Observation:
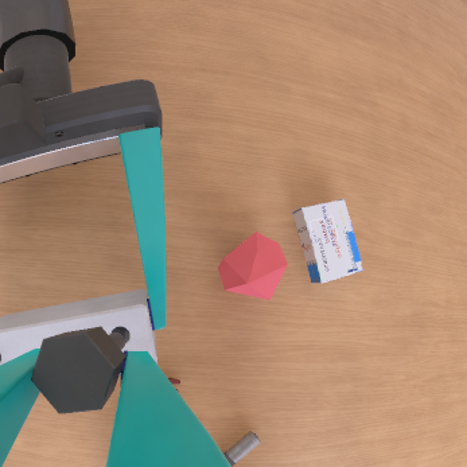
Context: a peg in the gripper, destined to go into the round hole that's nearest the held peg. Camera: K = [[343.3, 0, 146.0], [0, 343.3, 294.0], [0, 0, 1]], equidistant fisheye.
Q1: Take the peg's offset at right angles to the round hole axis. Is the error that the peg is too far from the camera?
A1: No
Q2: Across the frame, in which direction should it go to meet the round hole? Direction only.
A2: right
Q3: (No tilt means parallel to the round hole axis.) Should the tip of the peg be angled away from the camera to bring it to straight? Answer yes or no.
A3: no
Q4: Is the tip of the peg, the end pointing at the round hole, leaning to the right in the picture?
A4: Yes
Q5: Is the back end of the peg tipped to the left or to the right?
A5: left
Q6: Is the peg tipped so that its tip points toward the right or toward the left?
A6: Its tip points toward the right.
